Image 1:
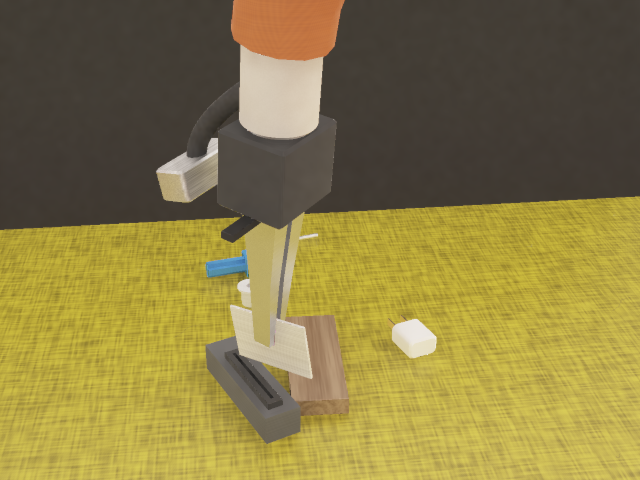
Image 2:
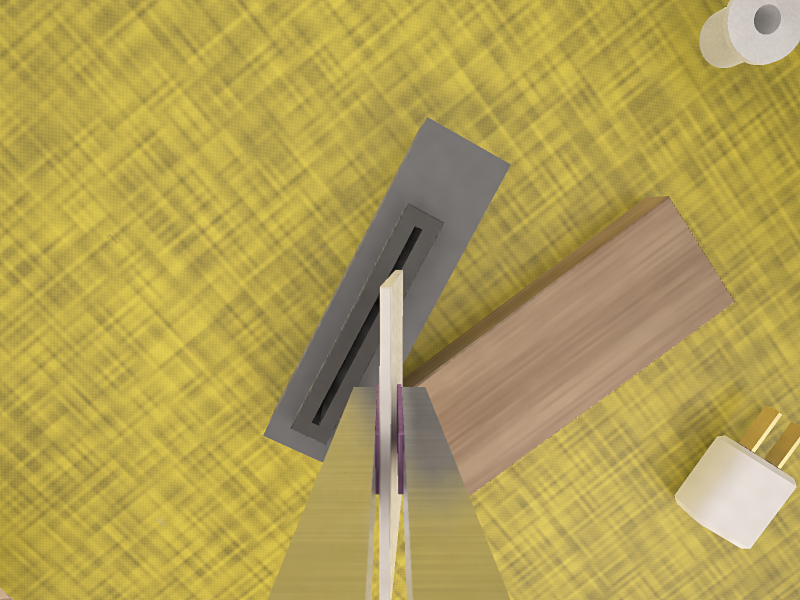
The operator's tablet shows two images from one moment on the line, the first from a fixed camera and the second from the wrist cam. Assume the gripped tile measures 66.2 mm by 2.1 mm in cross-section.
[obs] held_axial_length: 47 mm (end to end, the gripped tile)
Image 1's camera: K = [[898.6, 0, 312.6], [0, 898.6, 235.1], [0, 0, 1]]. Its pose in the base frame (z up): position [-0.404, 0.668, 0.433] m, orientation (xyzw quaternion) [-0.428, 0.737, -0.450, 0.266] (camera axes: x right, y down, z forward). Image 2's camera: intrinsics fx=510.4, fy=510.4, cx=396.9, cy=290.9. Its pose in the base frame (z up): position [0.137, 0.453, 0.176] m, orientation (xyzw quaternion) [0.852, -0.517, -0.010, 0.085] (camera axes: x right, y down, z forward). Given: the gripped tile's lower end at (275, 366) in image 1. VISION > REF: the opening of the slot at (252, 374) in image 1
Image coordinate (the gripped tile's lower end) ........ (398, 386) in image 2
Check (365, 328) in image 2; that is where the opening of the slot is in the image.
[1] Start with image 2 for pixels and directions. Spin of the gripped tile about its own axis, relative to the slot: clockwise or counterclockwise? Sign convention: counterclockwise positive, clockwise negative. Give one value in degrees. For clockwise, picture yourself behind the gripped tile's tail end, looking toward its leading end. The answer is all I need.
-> +28

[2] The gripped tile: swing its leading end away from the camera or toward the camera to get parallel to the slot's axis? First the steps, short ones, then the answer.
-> If it were straight, the gripped tile would be seen about 20° from end-on
It's seen about 17° from end-on
Its tail end leans 20 - 17 = 3° toward the camera, so its leading end points away from the camera
Final answer: toward

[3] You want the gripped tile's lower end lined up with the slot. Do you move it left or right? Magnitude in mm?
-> left, 7.0 mm

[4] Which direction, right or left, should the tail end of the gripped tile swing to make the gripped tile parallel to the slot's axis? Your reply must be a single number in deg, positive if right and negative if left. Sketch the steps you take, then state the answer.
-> Leading end at (398, 386)
30 mm back along its center line: (391, 424)
If it were straight, that would be at (408, 430)
The difference has a component of 15.9 px left
At about 4.41 px/mm, that's 15.9 / 4.41 = 3.6 mm
Its tail end leans asin(3.6 / 30) = 7° that way, so its leading end points right
Final answer: +7

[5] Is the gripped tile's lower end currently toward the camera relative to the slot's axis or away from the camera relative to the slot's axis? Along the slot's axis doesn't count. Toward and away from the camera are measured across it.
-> away

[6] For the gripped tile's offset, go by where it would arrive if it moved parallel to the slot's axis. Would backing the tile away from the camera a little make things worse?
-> Yes
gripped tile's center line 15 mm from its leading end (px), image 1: (272, 350)
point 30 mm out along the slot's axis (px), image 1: (250, 341)
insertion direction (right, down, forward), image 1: [0.01, 0.89, 0.45]
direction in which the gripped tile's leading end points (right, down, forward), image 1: [0.12, 0.84, 0.52]
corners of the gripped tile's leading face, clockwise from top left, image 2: (395, 272), (403, 272), (401, 494), (394, 494)
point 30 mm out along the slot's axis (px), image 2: (367, 356)
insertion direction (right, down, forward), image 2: [-0.07, -0.16, 0.99]
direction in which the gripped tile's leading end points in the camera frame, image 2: [0.06, -0.11, 0.99]
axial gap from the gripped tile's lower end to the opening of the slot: 8.2 mm
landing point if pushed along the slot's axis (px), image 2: (396, 376)
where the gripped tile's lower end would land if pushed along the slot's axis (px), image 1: (275, 375)

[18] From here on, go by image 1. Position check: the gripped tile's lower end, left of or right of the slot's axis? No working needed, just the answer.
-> right

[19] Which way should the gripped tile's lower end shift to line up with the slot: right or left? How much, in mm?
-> left, 17.6 mm
